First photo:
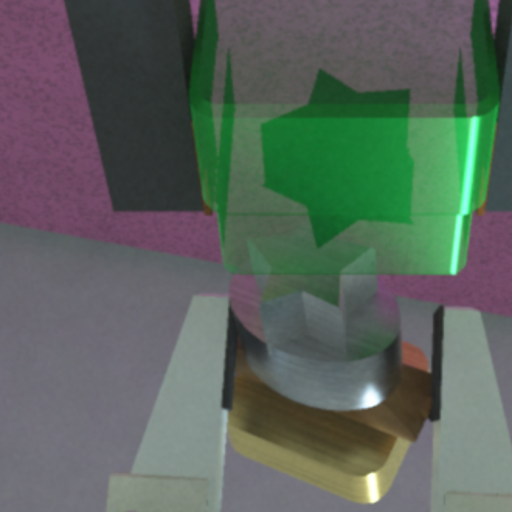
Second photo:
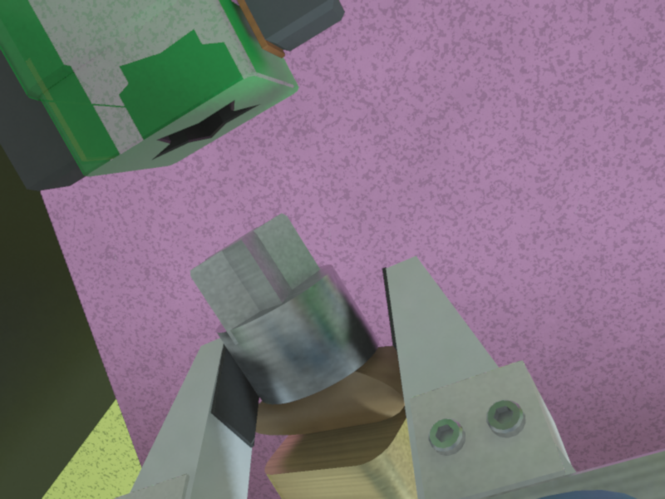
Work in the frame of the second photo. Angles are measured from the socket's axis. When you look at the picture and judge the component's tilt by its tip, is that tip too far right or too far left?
The tip is too far left.
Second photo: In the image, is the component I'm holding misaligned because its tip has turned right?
No
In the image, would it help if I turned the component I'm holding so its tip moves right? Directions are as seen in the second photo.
Yes
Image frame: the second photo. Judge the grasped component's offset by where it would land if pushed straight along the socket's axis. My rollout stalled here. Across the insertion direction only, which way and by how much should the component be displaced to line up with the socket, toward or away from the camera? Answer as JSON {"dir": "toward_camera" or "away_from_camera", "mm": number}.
{"dir": "toward_camera", "mm": 4.0}
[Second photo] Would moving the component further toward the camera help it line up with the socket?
Yes
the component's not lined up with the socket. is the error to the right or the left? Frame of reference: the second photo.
to the left
